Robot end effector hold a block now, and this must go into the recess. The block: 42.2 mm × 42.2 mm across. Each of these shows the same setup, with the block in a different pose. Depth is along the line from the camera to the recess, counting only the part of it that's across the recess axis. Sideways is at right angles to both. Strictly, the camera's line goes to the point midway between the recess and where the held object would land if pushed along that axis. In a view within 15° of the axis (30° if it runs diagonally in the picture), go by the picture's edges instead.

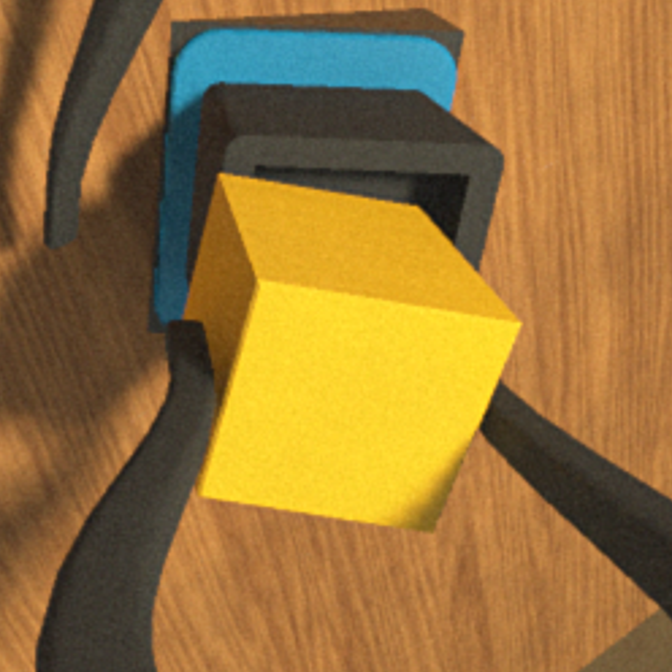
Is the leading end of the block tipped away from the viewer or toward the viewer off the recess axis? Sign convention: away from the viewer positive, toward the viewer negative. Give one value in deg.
0
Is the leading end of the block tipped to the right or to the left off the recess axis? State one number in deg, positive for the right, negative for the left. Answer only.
0
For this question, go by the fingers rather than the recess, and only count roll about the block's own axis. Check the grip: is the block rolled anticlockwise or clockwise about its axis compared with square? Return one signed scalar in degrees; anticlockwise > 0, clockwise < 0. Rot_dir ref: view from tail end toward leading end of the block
-7
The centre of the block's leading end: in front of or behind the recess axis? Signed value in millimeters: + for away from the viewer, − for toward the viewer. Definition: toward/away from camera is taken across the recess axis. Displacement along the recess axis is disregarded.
-8
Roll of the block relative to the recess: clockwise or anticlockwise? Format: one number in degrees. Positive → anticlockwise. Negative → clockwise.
-7
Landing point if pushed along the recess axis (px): (283, 261)

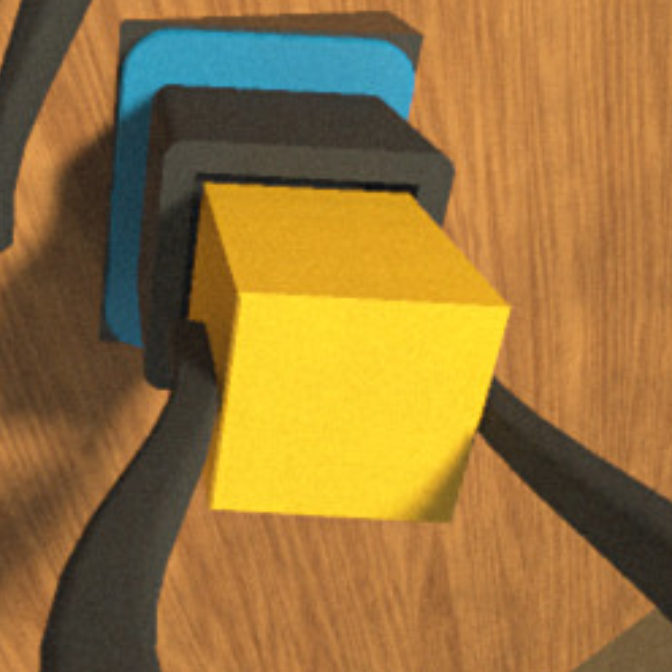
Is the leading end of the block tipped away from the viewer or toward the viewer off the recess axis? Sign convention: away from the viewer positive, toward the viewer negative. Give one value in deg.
0
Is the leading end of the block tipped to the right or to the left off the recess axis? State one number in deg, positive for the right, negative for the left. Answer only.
0
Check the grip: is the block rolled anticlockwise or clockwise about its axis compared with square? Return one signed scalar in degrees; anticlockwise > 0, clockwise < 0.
0
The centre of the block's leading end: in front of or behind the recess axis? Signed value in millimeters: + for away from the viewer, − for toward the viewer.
0
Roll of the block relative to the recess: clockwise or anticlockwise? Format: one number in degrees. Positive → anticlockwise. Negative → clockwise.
0
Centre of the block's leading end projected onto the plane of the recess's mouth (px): (290, 279)

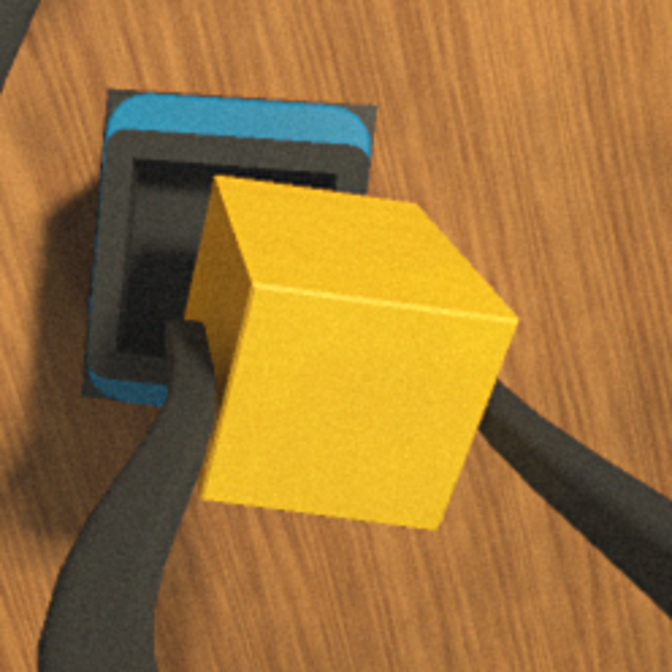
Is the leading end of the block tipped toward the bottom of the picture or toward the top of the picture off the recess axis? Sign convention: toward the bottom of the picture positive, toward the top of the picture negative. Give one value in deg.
-19
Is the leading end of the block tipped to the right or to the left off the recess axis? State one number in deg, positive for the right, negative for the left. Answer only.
-8
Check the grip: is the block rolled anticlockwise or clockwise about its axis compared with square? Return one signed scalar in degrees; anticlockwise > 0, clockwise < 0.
-5
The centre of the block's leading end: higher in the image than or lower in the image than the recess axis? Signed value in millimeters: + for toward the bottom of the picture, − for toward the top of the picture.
2
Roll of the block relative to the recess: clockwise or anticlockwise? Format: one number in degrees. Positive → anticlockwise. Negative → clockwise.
-5
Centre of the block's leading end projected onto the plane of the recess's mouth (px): (288, 275)

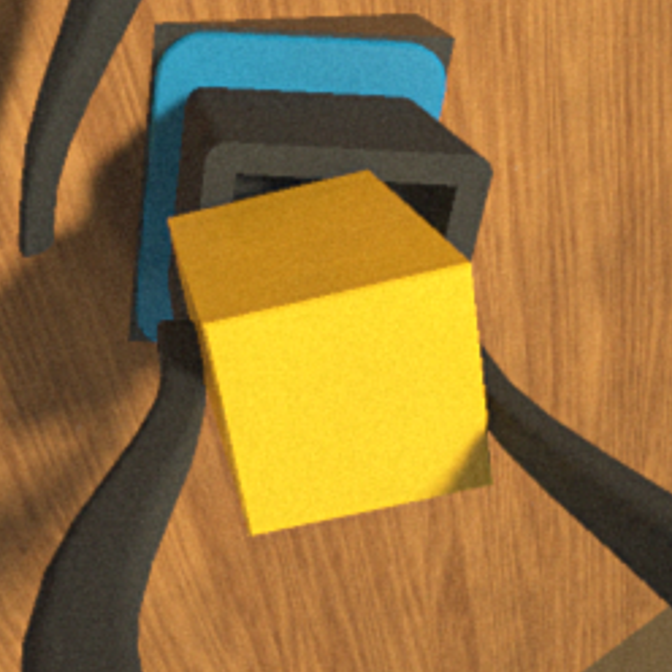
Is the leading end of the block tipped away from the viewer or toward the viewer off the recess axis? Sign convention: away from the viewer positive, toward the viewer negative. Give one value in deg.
1
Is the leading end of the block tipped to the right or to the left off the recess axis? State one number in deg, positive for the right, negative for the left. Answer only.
-3
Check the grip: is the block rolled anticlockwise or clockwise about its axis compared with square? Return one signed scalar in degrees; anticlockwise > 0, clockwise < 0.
17
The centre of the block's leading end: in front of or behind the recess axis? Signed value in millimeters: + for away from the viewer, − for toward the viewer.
-5
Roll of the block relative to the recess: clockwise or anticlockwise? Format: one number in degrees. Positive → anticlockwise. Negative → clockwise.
17
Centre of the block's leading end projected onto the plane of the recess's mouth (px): (280, 278)

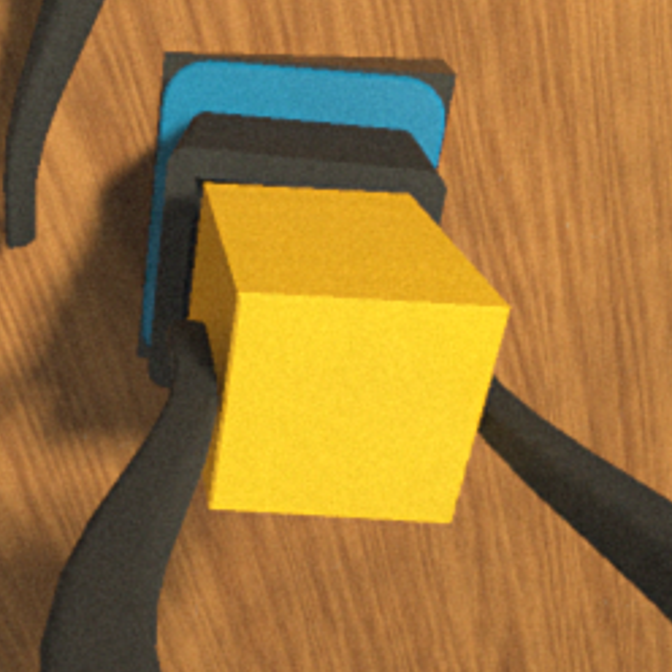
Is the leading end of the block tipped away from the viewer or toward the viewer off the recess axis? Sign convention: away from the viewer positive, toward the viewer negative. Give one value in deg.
-6
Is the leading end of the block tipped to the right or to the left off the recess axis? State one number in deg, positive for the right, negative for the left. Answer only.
-10
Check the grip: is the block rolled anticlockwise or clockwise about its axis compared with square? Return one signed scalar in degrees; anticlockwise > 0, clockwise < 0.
0
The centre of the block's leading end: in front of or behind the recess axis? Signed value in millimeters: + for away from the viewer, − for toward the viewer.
-5
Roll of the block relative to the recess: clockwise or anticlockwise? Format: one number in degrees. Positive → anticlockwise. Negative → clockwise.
0
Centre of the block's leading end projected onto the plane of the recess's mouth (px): (290, 266)
